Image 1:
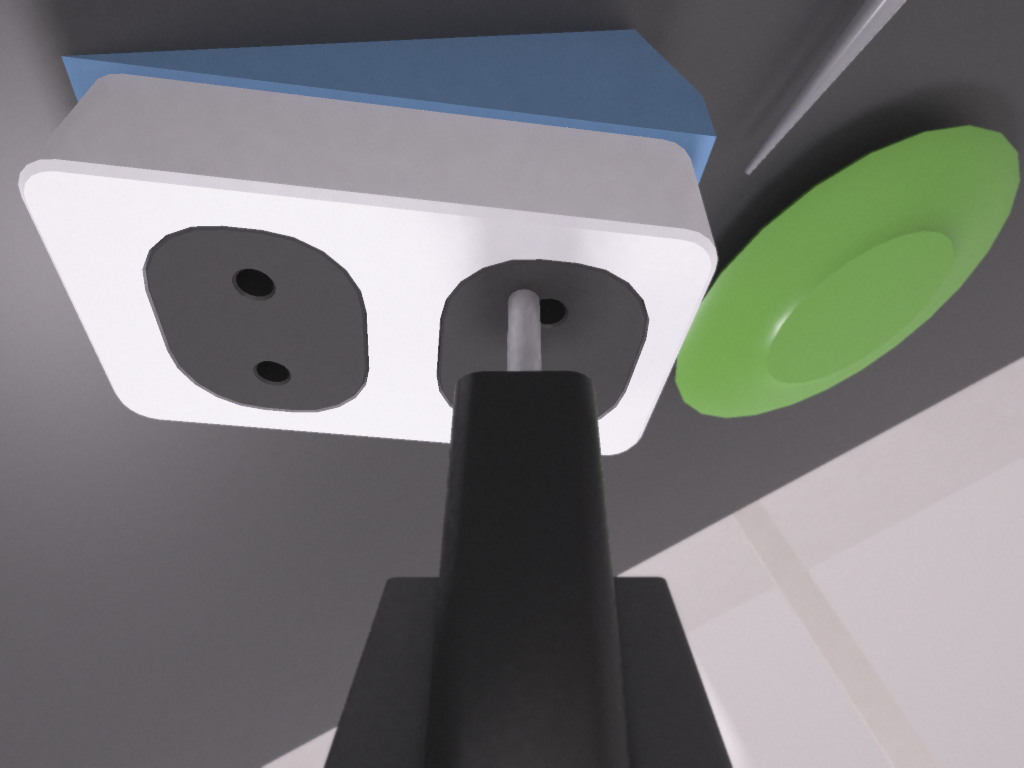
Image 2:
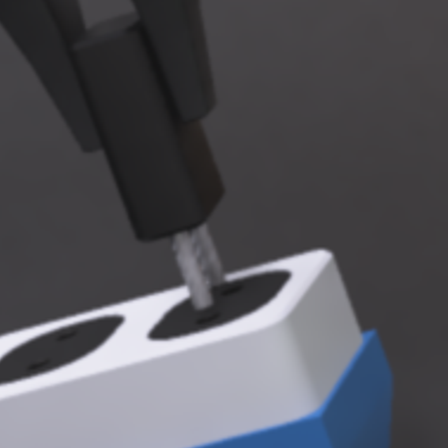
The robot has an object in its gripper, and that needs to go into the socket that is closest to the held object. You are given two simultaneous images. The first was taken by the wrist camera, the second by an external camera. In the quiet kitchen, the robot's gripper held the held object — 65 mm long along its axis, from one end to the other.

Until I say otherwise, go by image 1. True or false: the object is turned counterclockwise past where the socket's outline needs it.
True

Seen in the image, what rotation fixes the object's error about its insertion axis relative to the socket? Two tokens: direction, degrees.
clockwise 8.1

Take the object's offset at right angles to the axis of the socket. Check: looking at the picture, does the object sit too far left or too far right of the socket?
Too far left

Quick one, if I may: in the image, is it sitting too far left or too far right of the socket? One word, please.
left

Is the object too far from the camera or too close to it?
Too close to the camera, by 3.9 mm.

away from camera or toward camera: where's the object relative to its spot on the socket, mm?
toward camera, 3.9 mm

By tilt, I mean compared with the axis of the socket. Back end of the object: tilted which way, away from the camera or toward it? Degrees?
Toward the camera, 1.6°
